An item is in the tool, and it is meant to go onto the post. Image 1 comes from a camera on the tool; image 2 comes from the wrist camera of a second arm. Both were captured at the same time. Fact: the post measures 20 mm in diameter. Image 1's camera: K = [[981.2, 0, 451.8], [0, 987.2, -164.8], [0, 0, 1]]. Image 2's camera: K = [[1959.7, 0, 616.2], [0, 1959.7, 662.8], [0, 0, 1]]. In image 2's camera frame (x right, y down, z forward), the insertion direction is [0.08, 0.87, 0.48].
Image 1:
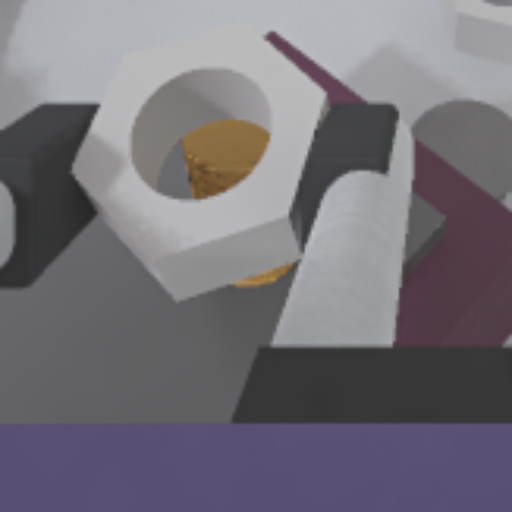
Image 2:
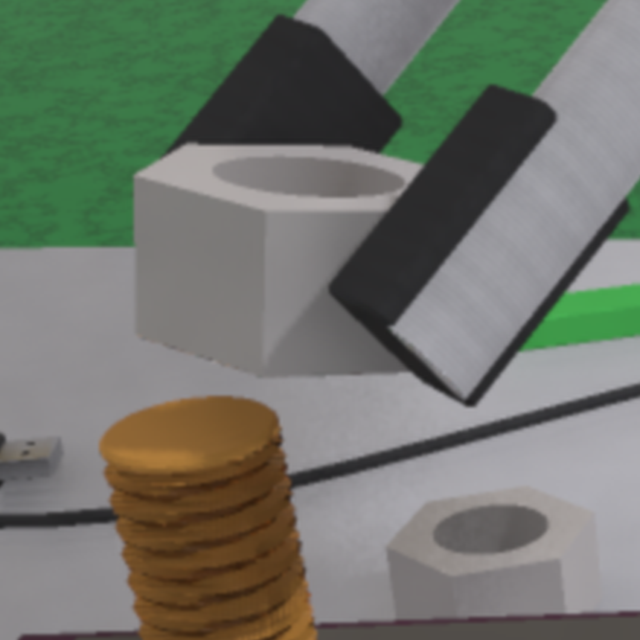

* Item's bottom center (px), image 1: [222, 179]
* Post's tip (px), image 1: [237, 120]
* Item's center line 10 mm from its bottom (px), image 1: [210, 151]
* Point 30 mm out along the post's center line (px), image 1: [220, 0]
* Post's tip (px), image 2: [188, 427]
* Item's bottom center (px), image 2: [305, 332]
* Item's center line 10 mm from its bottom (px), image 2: [307, 241]
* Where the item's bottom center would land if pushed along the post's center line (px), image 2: [313, 385]
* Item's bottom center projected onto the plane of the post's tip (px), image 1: [225, 202]
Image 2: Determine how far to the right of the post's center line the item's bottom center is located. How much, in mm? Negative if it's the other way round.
14.1
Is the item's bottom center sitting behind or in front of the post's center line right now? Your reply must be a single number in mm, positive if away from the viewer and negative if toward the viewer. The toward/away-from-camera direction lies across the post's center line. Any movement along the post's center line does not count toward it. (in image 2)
6.8
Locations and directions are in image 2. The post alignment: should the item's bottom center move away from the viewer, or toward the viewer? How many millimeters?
Toward, 6.8 mm
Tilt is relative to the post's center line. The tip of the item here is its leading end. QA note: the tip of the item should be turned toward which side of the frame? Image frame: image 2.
Right
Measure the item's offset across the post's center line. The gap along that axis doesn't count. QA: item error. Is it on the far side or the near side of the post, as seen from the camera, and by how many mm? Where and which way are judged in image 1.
Near side, 15.1 mm
